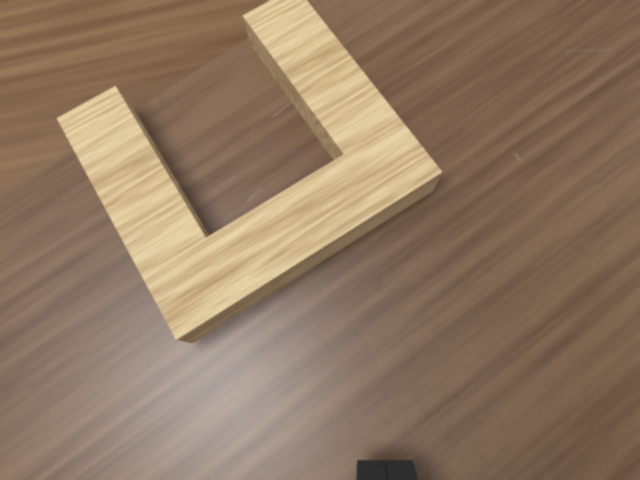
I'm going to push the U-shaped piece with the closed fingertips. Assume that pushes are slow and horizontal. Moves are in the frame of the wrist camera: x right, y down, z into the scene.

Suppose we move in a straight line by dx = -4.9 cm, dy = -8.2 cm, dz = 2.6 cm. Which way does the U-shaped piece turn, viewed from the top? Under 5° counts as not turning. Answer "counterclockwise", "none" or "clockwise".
clockwise
